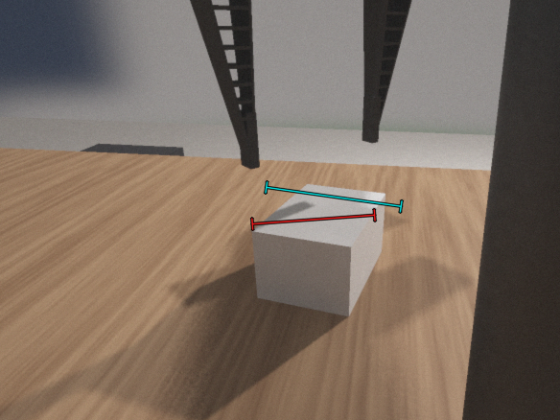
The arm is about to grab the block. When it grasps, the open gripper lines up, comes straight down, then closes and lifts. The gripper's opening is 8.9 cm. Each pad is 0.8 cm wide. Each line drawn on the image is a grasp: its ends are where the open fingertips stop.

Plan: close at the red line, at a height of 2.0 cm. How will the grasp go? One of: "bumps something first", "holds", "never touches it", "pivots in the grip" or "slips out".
slips out
